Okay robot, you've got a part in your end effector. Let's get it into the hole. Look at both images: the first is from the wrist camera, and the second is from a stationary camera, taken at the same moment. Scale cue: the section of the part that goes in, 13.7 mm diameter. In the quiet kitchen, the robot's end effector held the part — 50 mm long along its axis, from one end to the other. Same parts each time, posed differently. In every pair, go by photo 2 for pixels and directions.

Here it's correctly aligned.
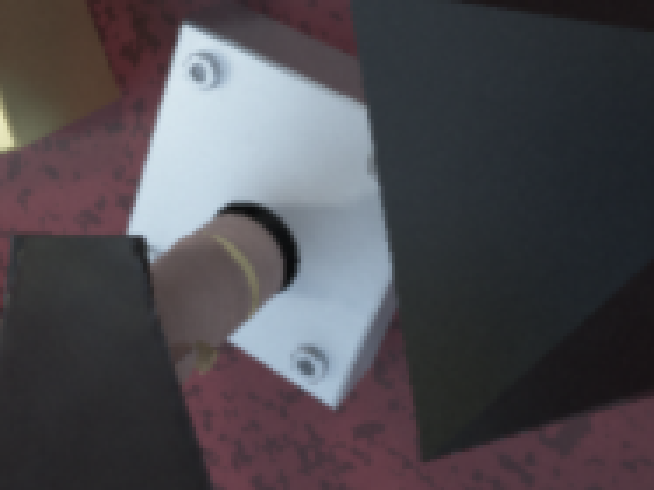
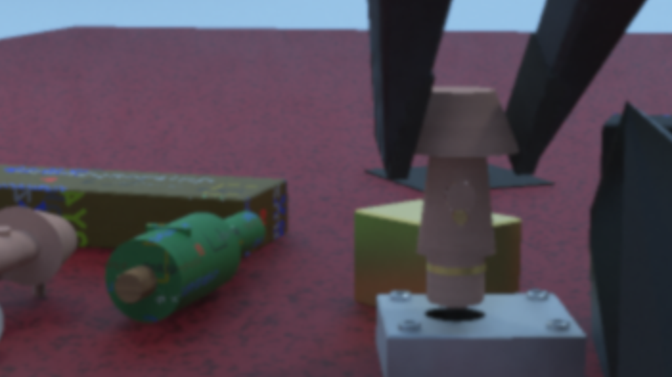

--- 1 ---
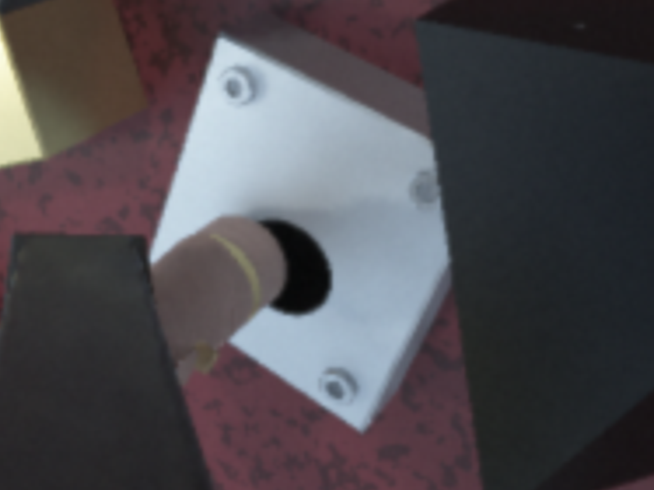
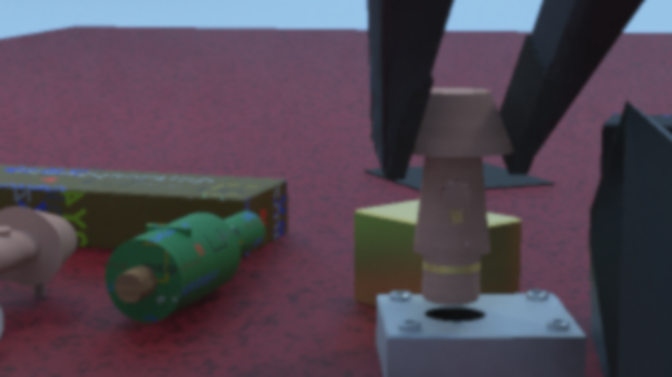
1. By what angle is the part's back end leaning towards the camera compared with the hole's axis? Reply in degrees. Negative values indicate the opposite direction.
0

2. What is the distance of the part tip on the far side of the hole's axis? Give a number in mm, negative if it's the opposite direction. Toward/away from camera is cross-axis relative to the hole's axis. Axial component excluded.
5
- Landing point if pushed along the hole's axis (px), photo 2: (450, 309)
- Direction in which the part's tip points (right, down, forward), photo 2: [0.00, 0.98, 0.20]

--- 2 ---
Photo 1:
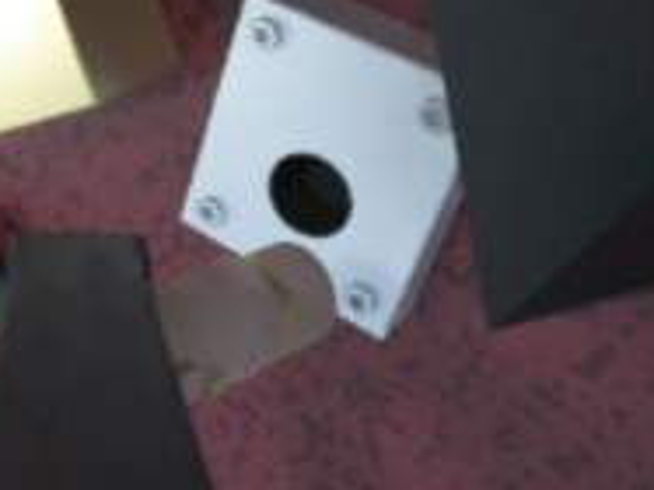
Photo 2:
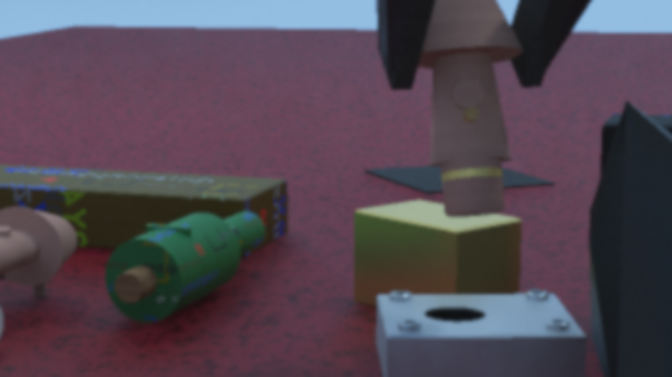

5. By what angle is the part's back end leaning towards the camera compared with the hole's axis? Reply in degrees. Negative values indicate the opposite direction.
-16

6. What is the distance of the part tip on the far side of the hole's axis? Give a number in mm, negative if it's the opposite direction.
-11
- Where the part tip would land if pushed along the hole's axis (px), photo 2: (472, 326)
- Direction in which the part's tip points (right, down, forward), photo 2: [0.07, 0.99, -0.09]
